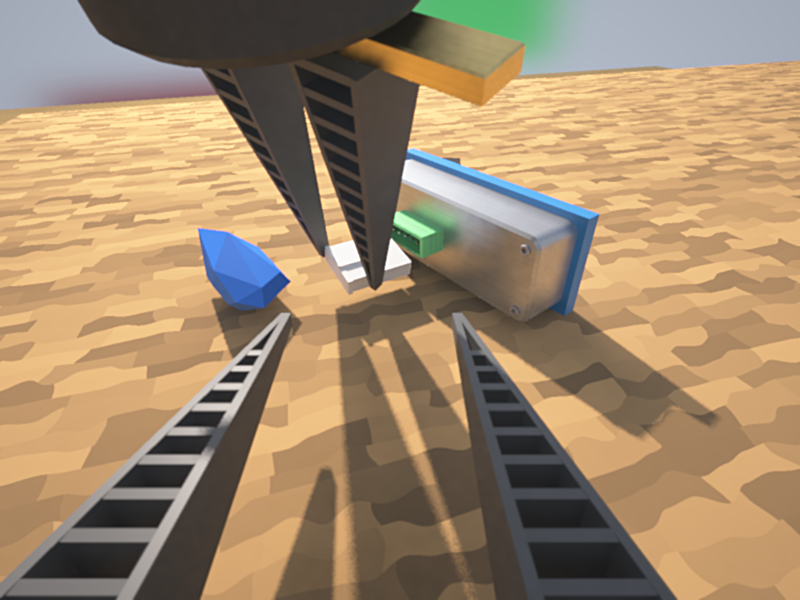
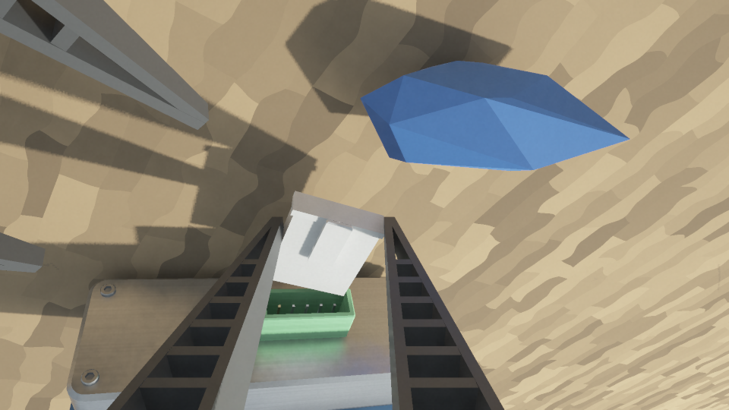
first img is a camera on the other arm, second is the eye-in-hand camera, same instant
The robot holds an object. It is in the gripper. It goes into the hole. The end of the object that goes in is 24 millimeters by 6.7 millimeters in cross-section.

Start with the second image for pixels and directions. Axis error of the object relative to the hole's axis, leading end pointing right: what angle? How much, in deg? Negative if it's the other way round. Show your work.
Leading end at (306, 279)
20 mm back along its center line: (328, 236)
If it were straight, that would be at (317, 236)
The difference has a component of 9.9 px right
At about 3.63 px/mm, that's 9.9 / 3.63 = 2.7 mm
Its rear end leans asin(2.7 / 20) = 8° that way, so its leading end points left
Answer: -8
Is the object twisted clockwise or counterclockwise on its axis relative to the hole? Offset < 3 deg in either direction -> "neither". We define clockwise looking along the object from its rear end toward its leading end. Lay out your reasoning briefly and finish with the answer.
Across its leading end, its midline runs from (267, 270) to (343, 287)
Matched to the hole, that would run from (266, 275) to (342, 282)
So it's rolled about 10° clockwise
Answer: clockwise
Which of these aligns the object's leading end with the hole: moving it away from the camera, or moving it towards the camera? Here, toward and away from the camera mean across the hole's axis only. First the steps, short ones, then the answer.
The second image: leading end at (306, 279), hole at (308, 302)
The first image: leading end at (397, 252), hole at (402, 237)
Let g be the gap along the axis, d the offset away from the second image's camera, and s the offset to the right in the second image
s ≈ -2.6 mm
In the second image it looks 6.4 mm out along the axis: 0.56 g + 0.83 d + 0.01 s = 6.4
In the first image it looks 4.1 mm out along the axis: 0.84 g + 0.43 d + 0.33 s = 4.1
Solving: g = 3.0 mm, d = 5.7 mm
Answer: towards
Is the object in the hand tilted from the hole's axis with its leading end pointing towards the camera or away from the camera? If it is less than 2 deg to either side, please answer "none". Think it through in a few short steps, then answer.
Leading end at (306, 279)
20 mm back along its center line: (328, 236)
If it were straight, that would be at (317, 236)
The difference has a component of 2.9 px away from the camera
At about 2.7 px/mm, that's 2.9 / 2.7 = 1.1 mm
Its rear end leans asin(1.1 / 20) = 3° that way, so its leading end points towards the camera
Answer: towards
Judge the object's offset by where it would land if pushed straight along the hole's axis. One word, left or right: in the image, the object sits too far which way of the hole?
left
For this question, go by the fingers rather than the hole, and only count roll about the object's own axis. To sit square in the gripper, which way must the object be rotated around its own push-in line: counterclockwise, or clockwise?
It must be rotated clockwise, by 2 degrees.
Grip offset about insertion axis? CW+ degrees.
-2°
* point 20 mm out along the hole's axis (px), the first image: (364, 250)
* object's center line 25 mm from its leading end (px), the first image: (346, 267)
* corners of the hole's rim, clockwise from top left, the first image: (385, 220), (419, 239), (419, 255), (386, 234)
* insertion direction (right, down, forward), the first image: [0.79, -0.36, 0.49]
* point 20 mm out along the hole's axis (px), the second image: (320, 261)
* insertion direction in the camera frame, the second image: [-0.24, 0.70, 0.68]
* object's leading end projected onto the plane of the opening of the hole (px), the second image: (304, 284)
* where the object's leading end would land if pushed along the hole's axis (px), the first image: (403, 250)
